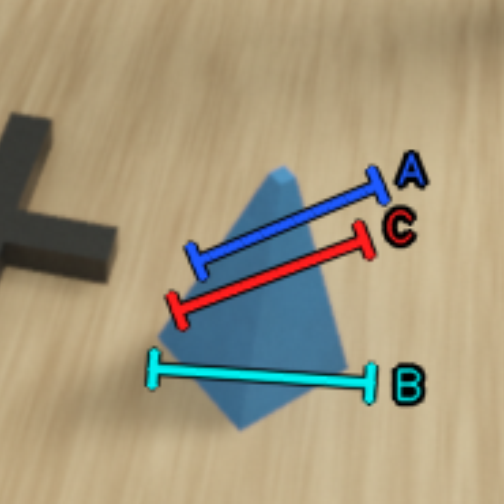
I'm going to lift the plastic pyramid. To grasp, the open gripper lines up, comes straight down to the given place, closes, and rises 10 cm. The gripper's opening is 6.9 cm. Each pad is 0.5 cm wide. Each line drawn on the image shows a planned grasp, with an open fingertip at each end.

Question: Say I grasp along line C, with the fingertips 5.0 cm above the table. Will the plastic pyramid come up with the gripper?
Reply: Yes.
